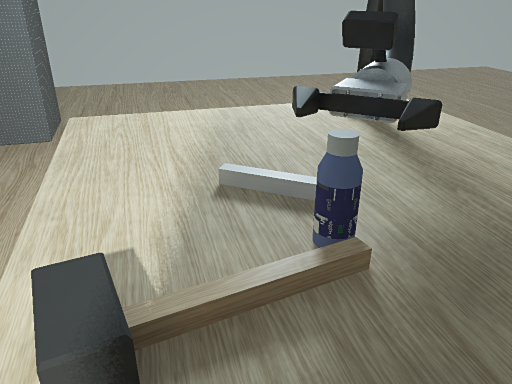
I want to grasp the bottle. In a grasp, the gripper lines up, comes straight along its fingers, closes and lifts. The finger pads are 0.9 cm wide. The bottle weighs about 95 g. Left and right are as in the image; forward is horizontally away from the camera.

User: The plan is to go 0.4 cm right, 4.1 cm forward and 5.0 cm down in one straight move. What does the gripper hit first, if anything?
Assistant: Nothing
